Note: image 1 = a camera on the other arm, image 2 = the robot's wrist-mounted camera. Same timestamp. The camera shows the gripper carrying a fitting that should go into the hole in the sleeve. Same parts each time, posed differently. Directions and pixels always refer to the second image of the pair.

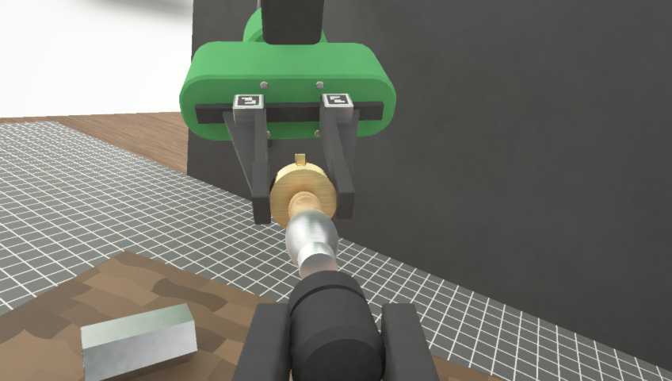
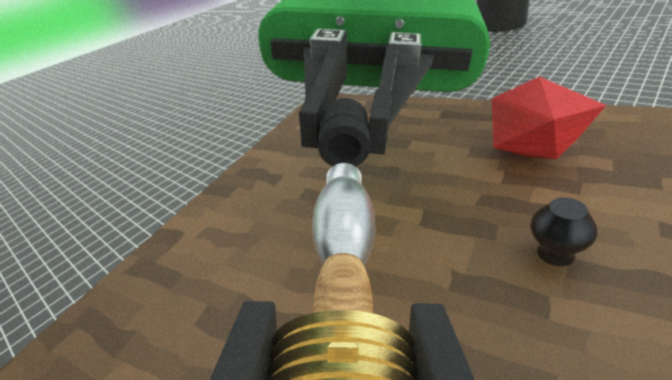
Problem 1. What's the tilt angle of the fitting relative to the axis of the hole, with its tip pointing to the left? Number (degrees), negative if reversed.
0
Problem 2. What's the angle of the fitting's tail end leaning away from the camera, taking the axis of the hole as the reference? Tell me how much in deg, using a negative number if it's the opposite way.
0

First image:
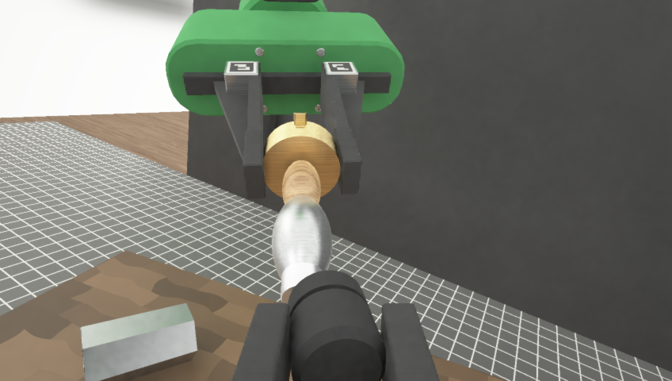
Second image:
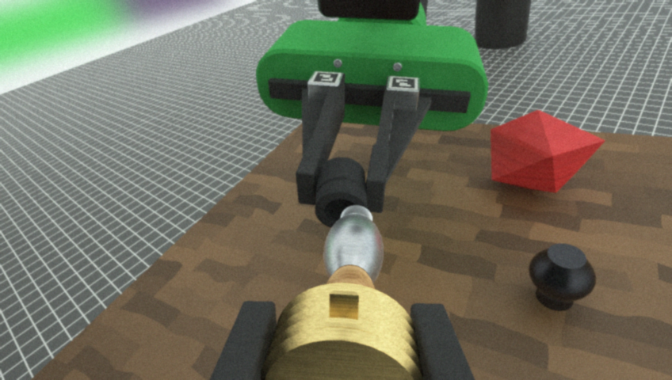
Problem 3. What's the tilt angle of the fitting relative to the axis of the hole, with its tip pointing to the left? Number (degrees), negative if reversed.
-4
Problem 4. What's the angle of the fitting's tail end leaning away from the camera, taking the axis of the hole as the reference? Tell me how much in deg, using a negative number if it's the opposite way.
-19

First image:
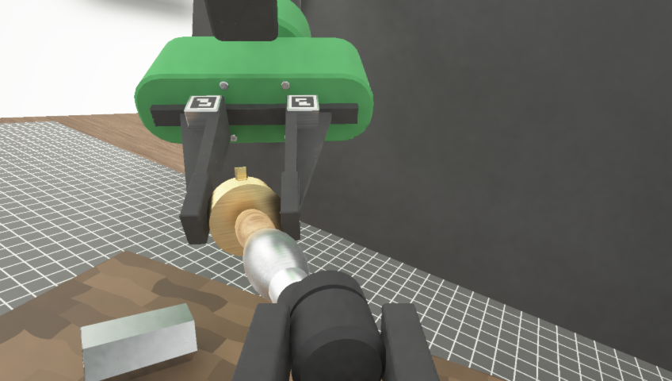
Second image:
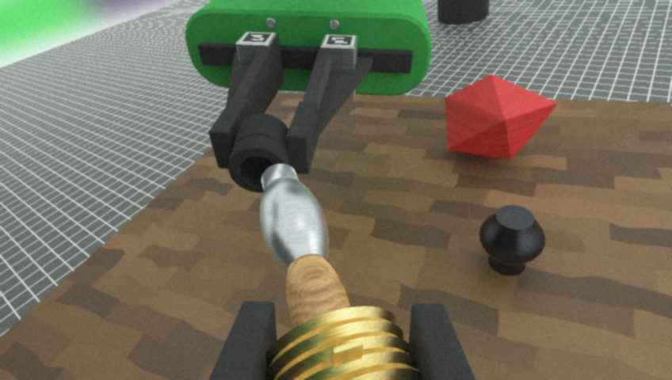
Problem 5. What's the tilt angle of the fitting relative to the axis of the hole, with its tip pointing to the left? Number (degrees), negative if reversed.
15

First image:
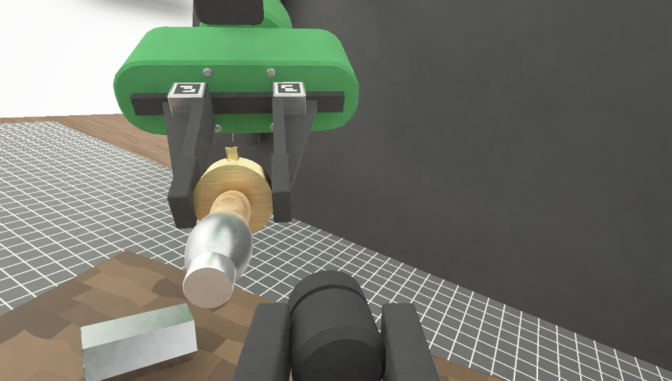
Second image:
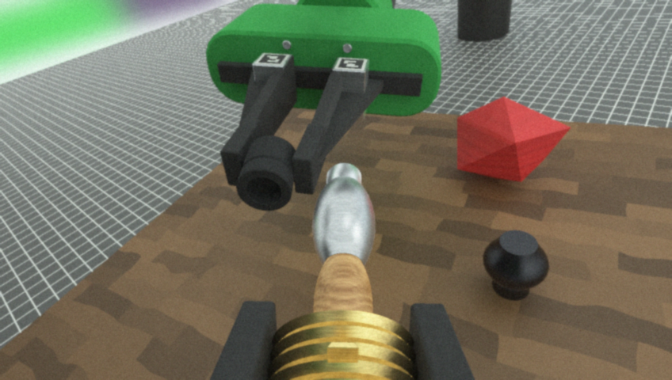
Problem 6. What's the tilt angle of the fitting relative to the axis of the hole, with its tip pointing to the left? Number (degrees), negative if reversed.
0
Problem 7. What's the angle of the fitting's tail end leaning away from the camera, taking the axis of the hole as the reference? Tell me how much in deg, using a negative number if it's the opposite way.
0

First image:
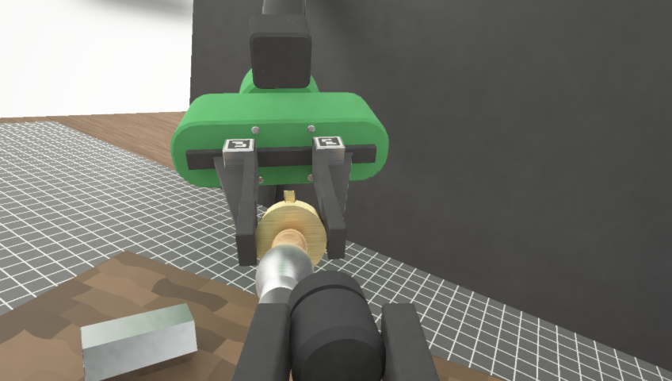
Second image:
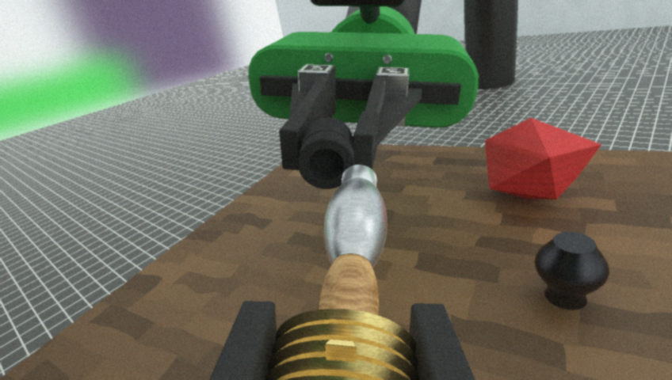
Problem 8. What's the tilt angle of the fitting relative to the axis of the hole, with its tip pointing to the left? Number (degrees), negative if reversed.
-4
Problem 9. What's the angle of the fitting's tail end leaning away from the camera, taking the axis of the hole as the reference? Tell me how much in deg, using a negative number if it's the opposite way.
9

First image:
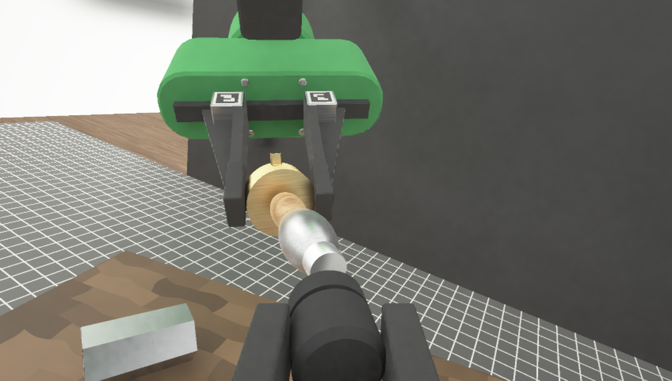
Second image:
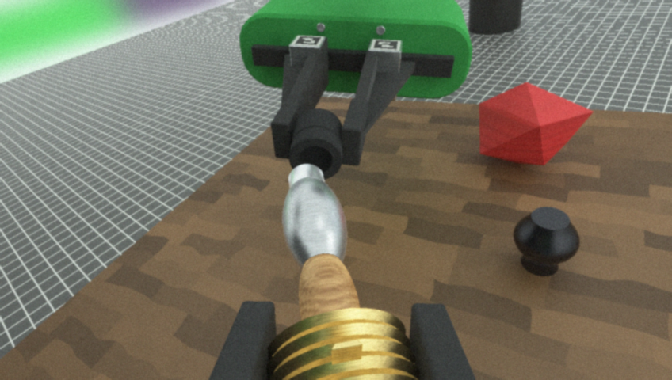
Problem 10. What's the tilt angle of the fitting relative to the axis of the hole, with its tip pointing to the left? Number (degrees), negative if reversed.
11
